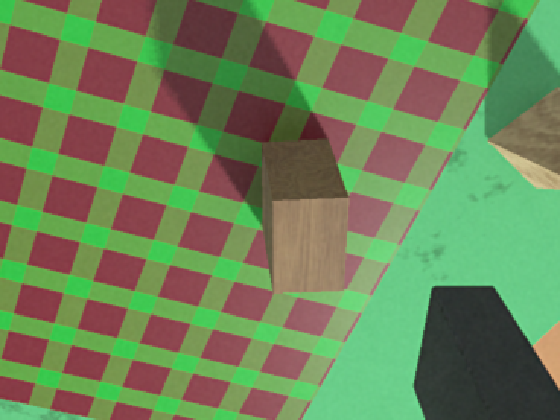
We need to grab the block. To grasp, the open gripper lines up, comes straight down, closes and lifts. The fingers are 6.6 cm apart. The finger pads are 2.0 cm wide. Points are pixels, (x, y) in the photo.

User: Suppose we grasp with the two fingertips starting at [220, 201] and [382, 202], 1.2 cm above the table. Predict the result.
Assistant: It's held firmly, and lifts cleanly.
